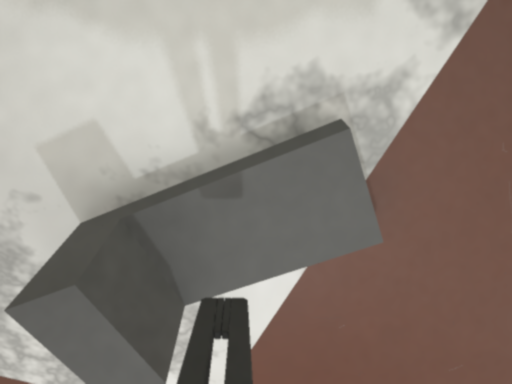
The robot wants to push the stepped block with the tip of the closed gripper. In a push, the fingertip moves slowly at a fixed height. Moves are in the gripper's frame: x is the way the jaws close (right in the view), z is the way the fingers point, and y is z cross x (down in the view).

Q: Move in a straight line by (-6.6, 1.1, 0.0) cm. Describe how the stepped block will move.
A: It slides along with almost no turn.

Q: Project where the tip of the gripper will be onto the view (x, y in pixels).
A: (54, 320)

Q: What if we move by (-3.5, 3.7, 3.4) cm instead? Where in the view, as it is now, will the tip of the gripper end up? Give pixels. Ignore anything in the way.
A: (165, 301)

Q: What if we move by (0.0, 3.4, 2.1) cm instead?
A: (230, 319)
